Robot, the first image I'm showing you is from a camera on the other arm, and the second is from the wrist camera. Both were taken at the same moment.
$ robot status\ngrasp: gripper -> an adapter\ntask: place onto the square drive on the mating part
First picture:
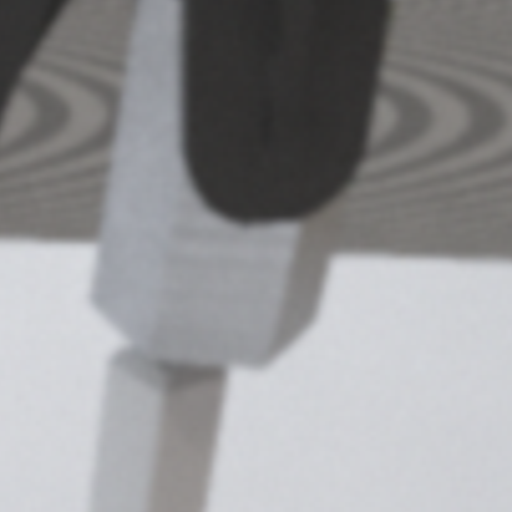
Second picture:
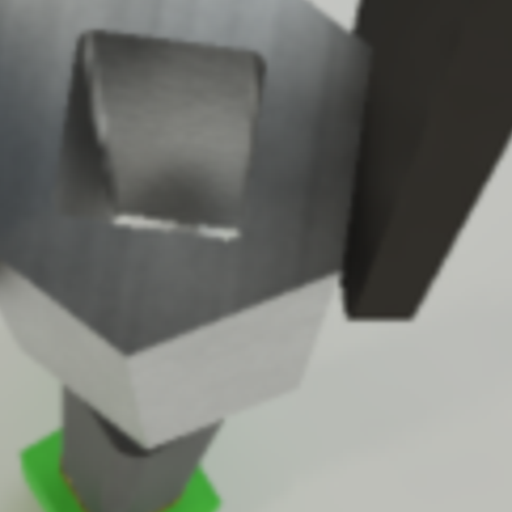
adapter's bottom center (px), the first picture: (200, 314)
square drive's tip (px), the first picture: (169, 352)
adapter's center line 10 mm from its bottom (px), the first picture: (214, 250)
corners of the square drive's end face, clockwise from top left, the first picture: (117, 347), (172, 329), (223, 358), (166, 377)
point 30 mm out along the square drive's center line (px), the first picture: (200, 149)
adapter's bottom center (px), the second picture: (170, 290)
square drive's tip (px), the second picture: (177, 274)
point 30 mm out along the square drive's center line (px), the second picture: (203, 180)
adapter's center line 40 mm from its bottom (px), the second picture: (161, 164)
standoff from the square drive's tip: 6.5 mm
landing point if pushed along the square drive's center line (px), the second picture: (166, 306)
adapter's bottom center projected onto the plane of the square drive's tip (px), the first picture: (194, 356)

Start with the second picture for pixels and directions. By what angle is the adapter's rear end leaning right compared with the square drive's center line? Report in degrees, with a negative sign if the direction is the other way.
-5

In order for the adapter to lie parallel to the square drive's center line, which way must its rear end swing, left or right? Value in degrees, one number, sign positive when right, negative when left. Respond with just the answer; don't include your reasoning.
5
